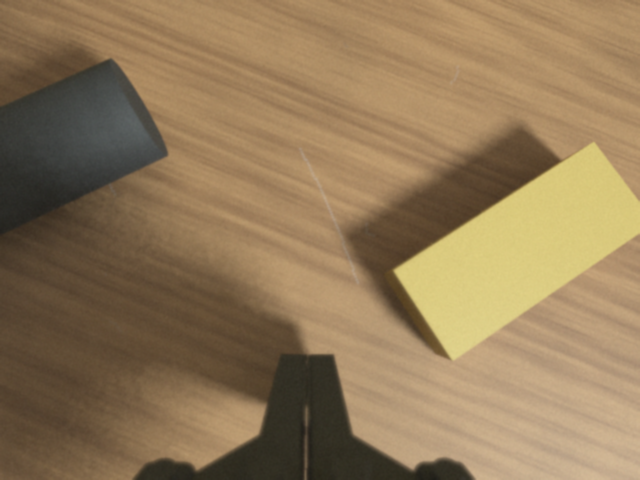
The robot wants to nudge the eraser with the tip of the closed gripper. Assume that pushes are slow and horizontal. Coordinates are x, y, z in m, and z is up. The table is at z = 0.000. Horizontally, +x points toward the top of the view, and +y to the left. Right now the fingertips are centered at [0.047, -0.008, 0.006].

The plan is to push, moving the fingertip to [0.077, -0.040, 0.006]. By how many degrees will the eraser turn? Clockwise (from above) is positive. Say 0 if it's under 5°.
16
